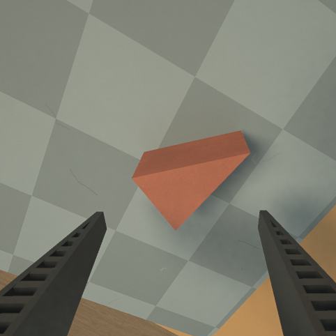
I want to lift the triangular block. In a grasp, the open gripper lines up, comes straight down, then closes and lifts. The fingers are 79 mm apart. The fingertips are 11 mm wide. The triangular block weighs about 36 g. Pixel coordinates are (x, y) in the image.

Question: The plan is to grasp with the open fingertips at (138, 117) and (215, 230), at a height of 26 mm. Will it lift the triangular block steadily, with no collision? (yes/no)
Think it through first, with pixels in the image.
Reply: Way in: clear.
The fingers overlap it by 10 mm from their tips.
Width at the pads: 31 mm
Once gripped, the pads press on it about 20° from head-on.
Weight: about 36 g
Center of mass: (186, 174), 2 mm horizontally from the middle of where it's gripped
The pads can hold that.
Answer: yes
